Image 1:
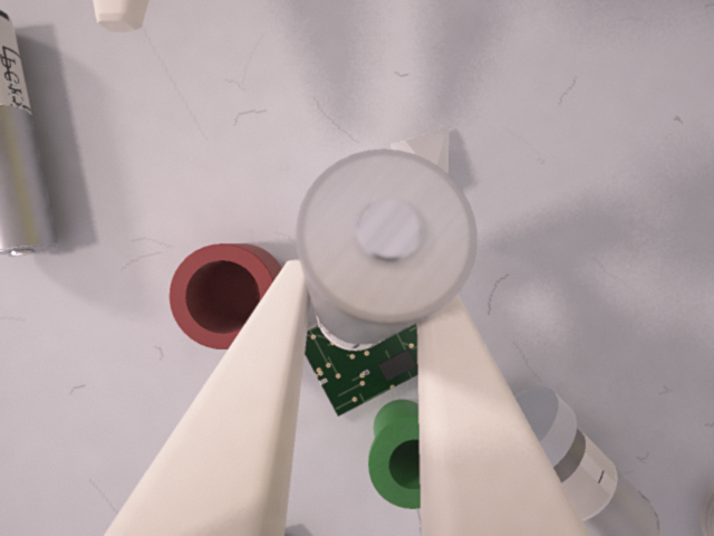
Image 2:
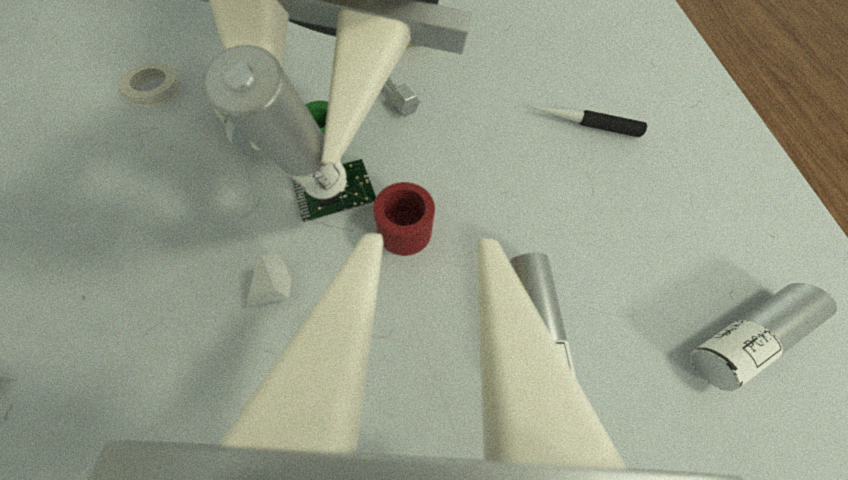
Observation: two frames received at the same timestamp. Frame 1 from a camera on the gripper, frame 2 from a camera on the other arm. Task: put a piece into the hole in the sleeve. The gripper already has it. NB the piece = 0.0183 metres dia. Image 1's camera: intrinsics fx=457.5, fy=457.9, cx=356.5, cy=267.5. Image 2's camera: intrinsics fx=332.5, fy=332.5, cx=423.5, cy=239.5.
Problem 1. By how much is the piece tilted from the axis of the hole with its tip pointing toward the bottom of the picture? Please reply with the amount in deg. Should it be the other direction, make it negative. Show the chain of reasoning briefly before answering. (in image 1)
Tip at (355, 311)
50 mm back along its center line: (374, 265)
If it were straight, that would be at (368, 370)
The difference has a component of 102.5 px toward the top of the picture
At about 7.63 px/mm, that's 102.5 / 7.63 = 13.4 mm
Its rear end leans asin(13.4 / 50) = 16° that way, so its tip points toward the bottom of the picture
So: 16
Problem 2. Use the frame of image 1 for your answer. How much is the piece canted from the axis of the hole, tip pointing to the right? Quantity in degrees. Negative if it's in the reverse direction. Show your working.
Tip at (355, 311)
50 mm back along its center line: (374, 265)
If it were straight, that would be at (368, 370)
The difference has a component of 6.1 px to the right
At about 7.67 px/mm, that's 6.1 / 7.67 = 0.8 mm
Its rear end leans asin(0.8 / 50) = 1° that way, so its tip points to the left
So: -1
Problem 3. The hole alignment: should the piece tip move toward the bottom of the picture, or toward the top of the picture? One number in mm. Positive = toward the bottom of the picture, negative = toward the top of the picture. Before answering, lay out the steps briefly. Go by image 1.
Tip at (355, 311), hole at (222, 297)
Gap along the axis ≈ 10.8 mm
Pushed straight in, it lands at (353, 305)
Its miss has a component of 8.7 px toward the bottom of the picture
Scale that way ≈ 3.83 px/mm
Offset = 8.7 / 3.83 = 2.3 mm
So: -2.3
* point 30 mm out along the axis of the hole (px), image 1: (183, 315)
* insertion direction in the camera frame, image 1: [-0.04, -0.06, 1.00]
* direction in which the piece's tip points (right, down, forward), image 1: [-0.05, 0.21, 0.98]
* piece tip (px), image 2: (325, 179)
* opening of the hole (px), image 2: (404, 207)
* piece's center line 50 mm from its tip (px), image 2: (271, 114)
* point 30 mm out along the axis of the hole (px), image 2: (403, 164)
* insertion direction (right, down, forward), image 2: [-0.04, 0.43, 0.90]
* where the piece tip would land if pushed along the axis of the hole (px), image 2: (330, 193)
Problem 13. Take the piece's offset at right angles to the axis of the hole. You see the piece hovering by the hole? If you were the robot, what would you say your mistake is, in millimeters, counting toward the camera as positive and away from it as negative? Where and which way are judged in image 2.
-13.9 mm
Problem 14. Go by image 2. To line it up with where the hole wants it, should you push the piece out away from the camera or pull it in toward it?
Pull in
